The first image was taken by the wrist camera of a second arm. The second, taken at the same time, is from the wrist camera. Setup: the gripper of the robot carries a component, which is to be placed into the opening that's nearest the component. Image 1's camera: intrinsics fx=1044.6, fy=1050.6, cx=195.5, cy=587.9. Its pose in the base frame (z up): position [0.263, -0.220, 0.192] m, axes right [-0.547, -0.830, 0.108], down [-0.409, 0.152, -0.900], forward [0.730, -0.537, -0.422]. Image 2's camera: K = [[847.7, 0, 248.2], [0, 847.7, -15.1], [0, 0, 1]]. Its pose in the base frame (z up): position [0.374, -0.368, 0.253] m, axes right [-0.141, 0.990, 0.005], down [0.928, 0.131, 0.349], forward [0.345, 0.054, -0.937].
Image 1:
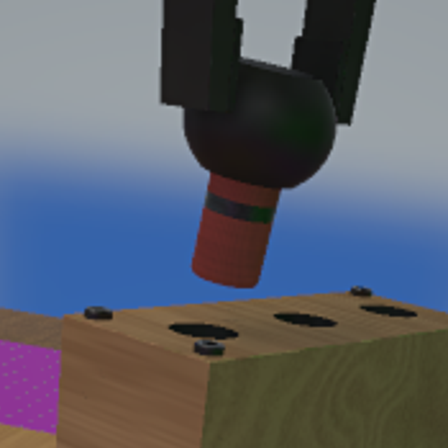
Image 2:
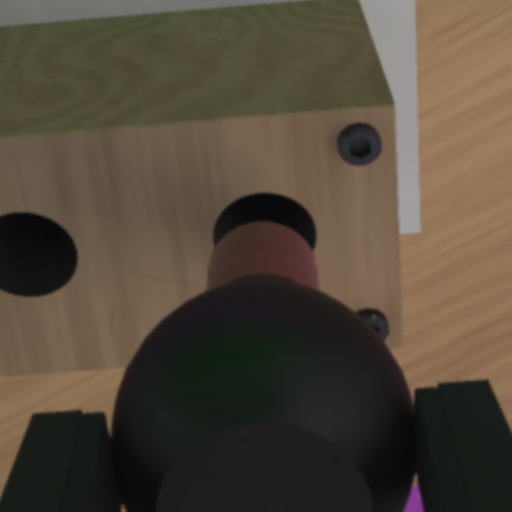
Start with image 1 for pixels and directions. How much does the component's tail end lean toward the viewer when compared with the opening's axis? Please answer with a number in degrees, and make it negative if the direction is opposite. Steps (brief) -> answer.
If it were straight, the component would be seen about 82° from end-on
It's seen about 76° from end-on
Its tail end leans 82 - 76 = 6° toward the viewer, so its tip points away from the viewer
Answer: 6

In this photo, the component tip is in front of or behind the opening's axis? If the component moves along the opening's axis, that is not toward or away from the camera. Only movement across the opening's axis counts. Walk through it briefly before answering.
Image 1: tip at [224, 277], opening at [203, 330]
Image 2: tip at [262, 268], opening at [264, 236]
Let g be the gap along the axis, d the offset away from image 1's camera, and s the offset to the right in image 1
s ≈ 3.1 mm
In image 1 it looks 11.5 mm out along the axis: 0.98 g + 0.2 d = 11.5
In image 2 it looks -0.4 mm across the axis (right is positive): -0.72 d - 0.7 s = -0.4
Solving: g = 12.2 mm, d = -2.5 mm
Answer: In front

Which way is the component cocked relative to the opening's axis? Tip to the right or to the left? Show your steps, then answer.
Tip at [224, 277]
30 mm back along its center line: [258, 127]
If it were straight, that would be at [242, 123]
The difference has a component of 16.3 px to the right
At about 4.99 px/mm, that's 16.3 / 4.99 = 3.3 mm
Its tail end leans asin(3.3 / 30) = 6° that way, so its tip points to the left
Answer: Left

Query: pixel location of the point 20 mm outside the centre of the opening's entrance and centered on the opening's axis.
[214, 235]

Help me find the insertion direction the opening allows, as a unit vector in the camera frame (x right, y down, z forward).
[-0.11, 0.90, 0.42]

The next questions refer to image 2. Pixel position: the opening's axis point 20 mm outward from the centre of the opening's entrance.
[268, 333]

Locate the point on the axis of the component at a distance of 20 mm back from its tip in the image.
[263, 363]

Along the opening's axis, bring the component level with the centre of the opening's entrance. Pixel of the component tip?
[261, 215]

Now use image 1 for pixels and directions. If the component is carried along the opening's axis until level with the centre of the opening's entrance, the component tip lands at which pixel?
[217, 334]
